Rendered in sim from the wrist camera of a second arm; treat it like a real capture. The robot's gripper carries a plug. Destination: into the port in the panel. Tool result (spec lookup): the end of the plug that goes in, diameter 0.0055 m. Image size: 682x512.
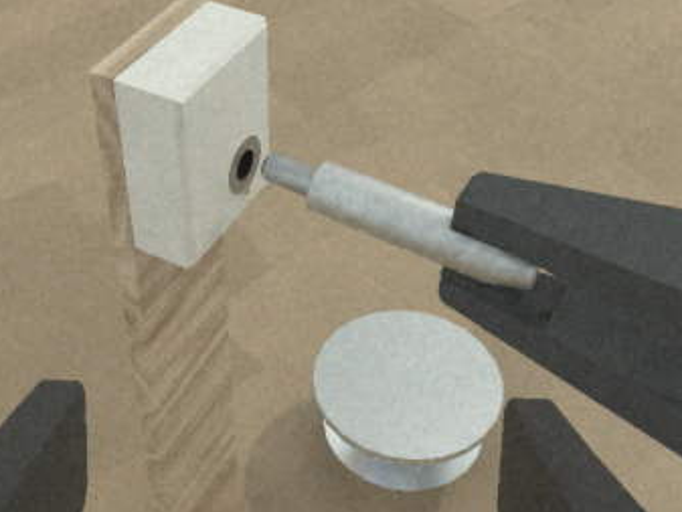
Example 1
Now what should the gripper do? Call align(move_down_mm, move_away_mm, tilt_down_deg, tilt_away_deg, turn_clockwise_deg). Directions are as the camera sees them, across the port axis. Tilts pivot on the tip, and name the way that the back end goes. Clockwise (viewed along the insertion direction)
align(1.4, -1.2, -2, -2, 0)
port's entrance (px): (244,165)
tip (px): (266,164)
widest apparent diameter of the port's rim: 34 px
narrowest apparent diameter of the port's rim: 14 px
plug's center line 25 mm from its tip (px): (389,213)
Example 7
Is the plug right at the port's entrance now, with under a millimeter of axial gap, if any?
no
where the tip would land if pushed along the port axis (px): (250,159)
